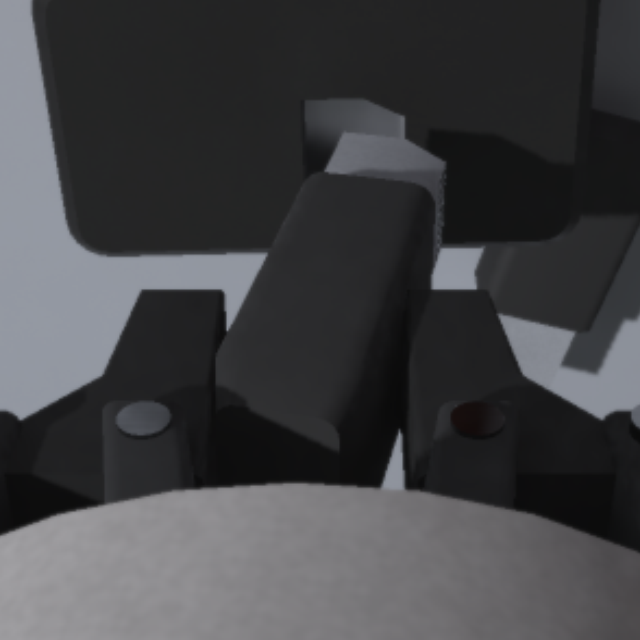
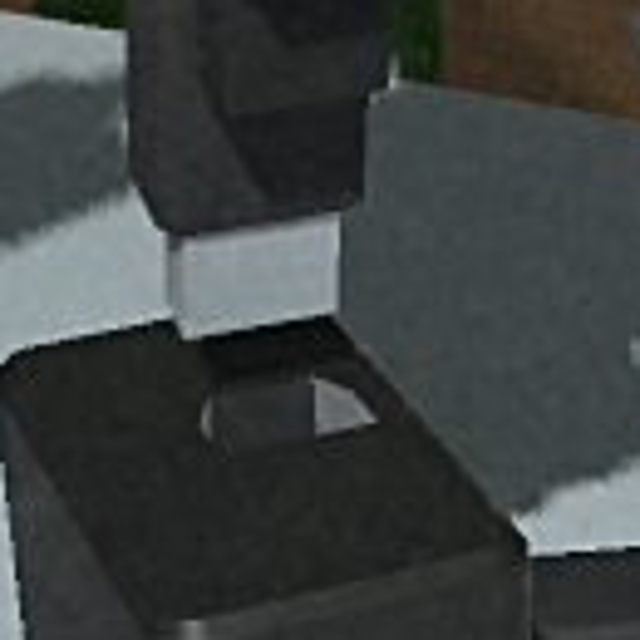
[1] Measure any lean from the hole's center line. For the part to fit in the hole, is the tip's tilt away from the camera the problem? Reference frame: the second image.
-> Yes
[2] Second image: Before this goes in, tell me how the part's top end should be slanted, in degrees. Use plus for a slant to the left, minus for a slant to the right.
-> +4°
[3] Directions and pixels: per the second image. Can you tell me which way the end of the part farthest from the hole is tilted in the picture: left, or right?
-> Right
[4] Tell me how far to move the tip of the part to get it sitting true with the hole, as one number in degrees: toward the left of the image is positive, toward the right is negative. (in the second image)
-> -4°
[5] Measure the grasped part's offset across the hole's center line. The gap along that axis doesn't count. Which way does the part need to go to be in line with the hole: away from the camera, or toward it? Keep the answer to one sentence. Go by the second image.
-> It needs to go toward the camera.
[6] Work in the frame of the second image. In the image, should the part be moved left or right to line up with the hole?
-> Right
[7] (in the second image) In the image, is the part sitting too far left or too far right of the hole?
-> Left
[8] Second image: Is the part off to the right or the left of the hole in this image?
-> The left
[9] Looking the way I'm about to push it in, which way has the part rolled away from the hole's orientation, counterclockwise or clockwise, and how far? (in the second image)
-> Clockwise, 2°.
